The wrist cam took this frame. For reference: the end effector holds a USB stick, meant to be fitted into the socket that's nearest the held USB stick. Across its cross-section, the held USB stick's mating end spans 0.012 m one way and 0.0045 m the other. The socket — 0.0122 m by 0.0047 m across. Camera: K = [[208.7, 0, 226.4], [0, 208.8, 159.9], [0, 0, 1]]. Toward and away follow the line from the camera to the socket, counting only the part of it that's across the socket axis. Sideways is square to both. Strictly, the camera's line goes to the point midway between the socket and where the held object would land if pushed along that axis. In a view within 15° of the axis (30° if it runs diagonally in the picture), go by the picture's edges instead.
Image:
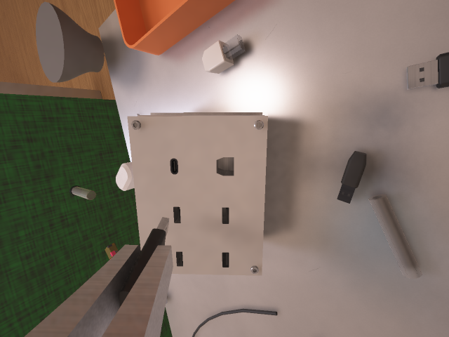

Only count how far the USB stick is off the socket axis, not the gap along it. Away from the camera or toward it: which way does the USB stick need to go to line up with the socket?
toward
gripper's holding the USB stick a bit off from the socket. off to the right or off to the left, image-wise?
to the left
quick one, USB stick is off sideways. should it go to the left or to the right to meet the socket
to the right
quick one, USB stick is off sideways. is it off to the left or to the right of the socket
to the left
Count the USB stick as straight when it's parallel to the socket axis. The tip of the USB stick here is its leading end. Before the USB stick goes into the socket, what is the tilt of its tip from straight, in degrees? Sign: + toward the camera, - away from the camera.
+11.2°
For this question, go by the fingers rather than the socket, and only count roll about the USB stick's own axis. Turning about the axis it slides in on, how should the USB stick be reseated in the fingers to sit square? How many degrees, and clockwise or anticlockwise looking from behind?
12.5 degrees anticlockwise
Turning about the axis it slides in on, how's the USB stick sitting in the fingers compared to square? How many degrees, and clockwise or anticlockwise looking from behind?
12.5 degrees clockwise
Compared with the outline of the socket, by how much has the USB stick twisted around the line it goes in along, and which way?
Clockwise, 12.6°.
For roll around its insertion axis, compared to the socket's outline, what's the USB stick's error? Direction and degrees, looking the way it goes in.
Clockwise 12.6°
